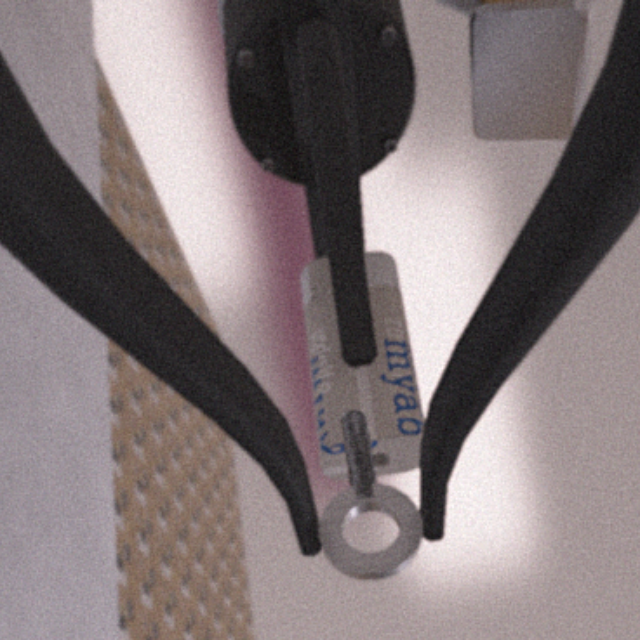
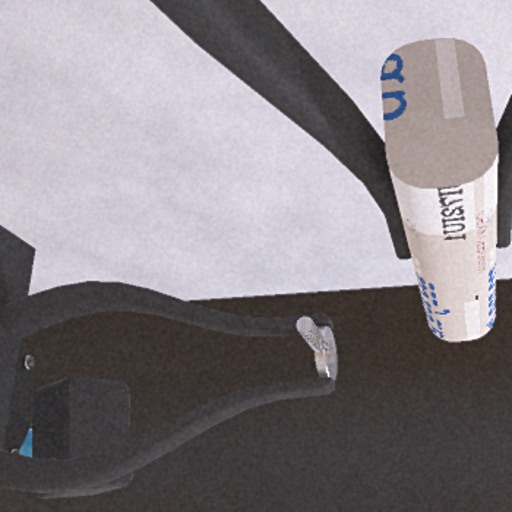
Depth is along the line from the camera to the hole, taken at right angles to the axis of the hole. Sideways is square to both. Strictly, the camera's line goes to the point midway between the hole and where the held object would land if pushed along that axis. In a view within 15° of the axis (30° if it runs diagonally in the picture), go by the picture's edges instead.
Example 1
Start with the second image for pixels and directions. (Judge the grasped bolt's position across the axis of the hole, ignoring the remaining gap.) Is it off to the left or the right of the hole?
left
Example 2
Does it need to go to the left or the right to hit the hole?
right
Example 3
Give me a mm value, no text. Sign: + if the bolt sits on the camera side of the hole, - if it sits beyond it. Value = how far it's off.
-19.1
